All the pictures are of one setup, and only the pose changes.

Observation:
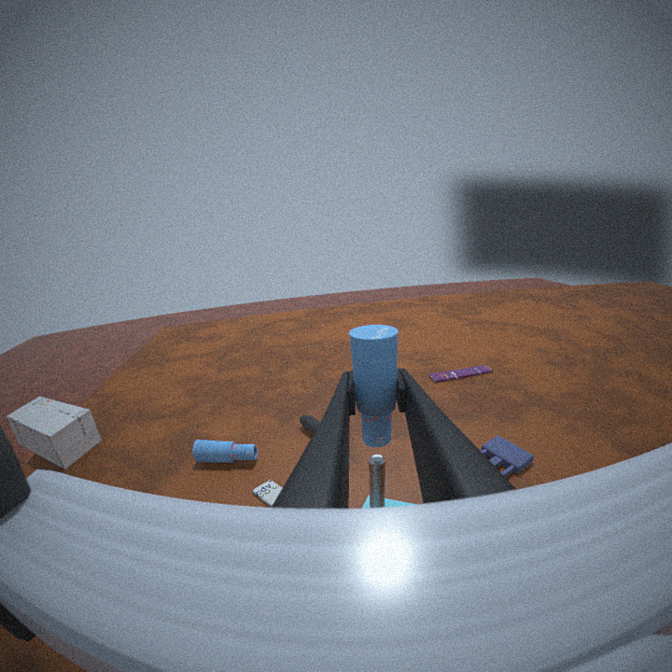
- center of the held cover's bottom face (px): (376, 439)

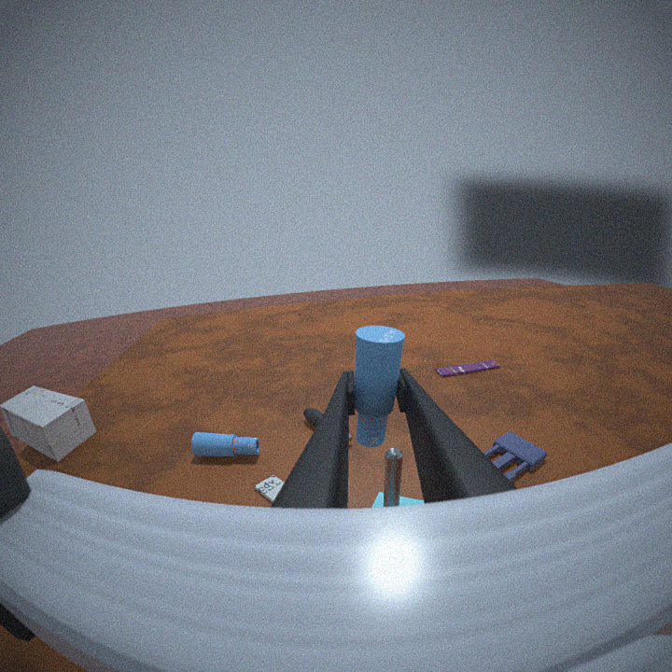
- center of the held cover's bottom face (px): (370, 438)

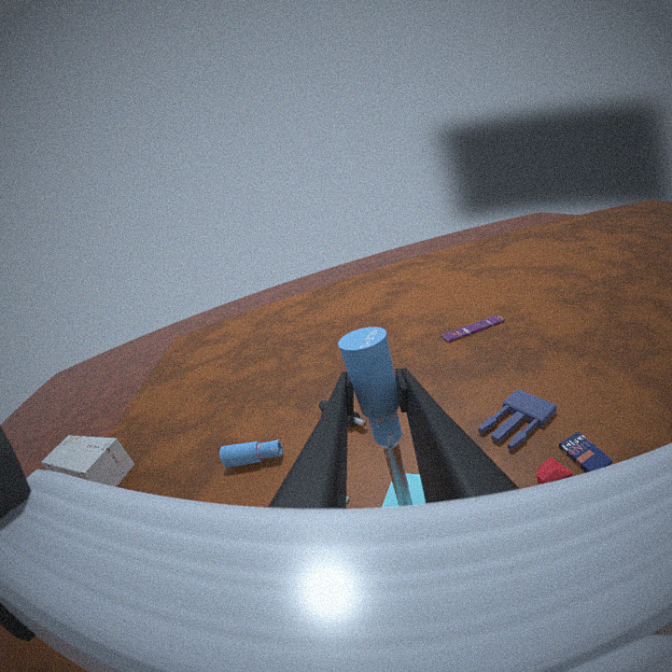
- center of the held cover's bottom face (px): (388, 436)

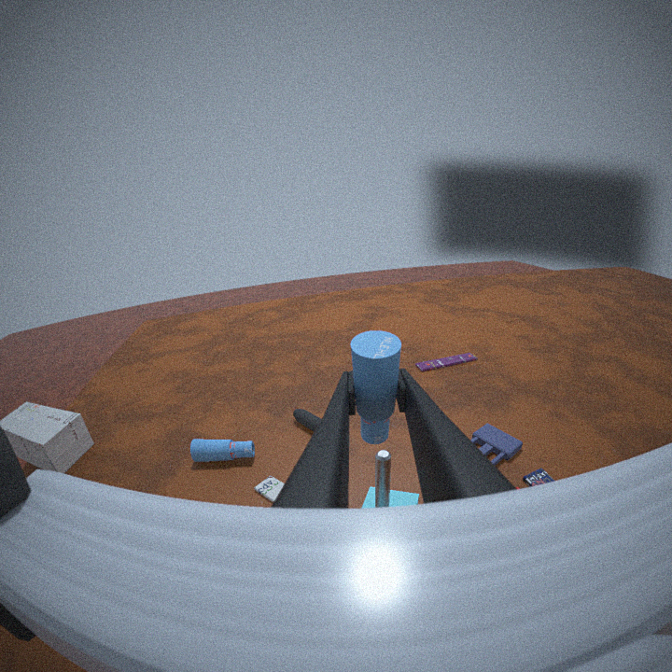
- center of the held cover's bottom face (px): (374, 434)

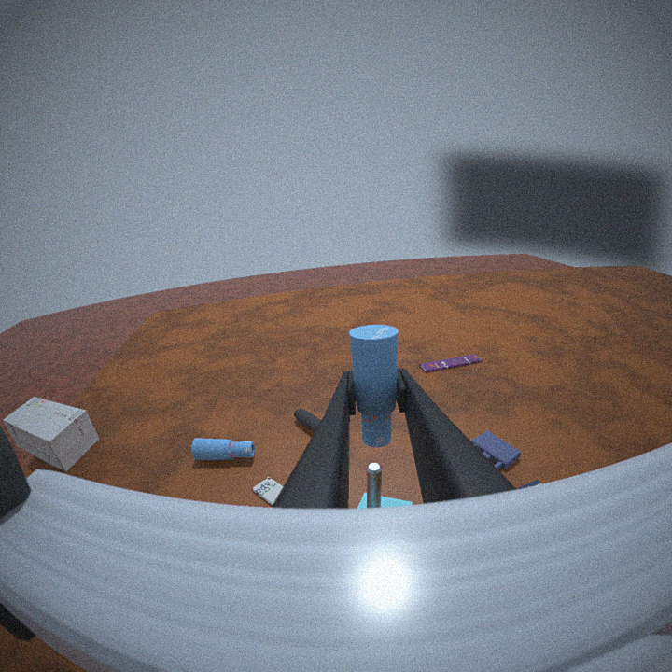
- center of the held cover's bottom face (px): (376, 439)

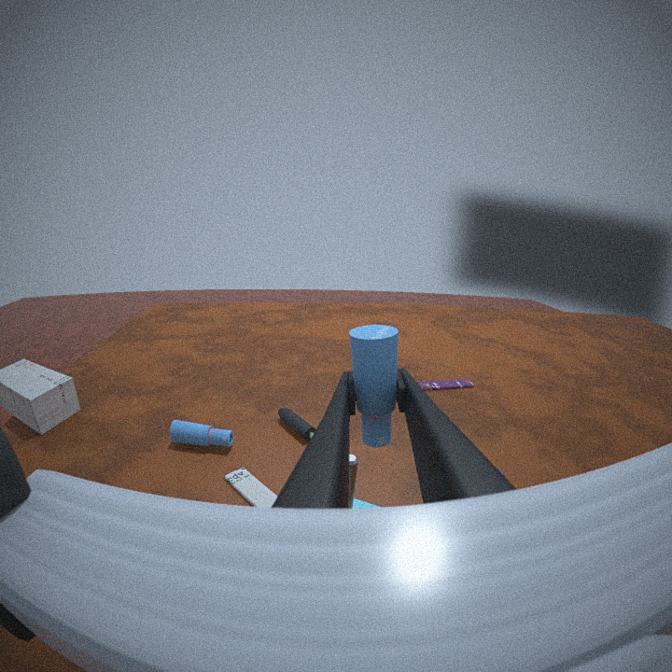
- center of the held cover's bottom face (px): (376, 439)

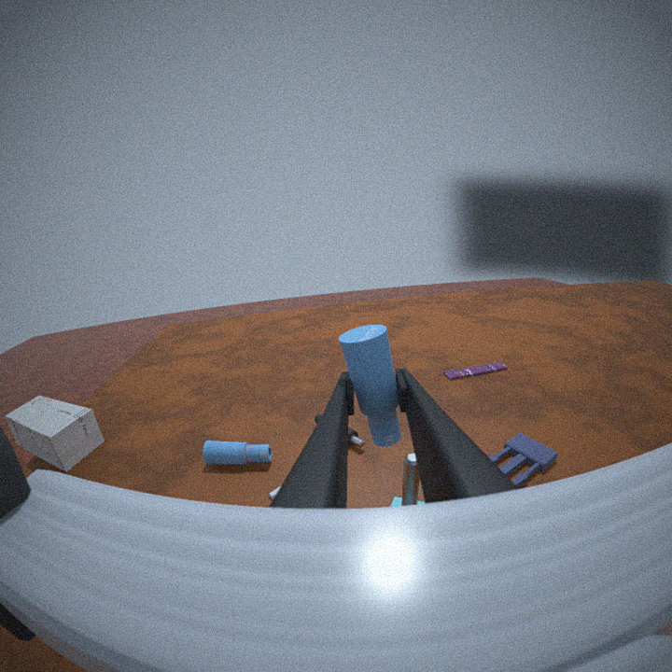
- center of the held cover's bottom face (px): (387, 438)

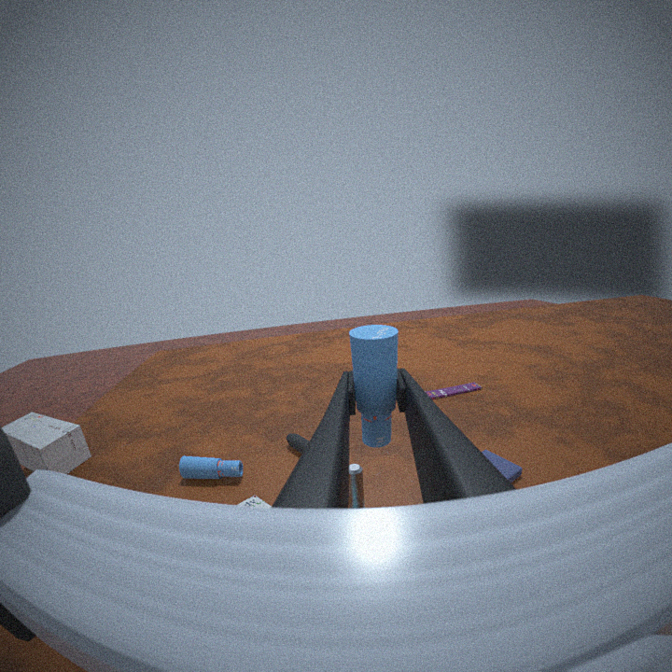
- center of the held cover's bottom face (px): (376, 439)
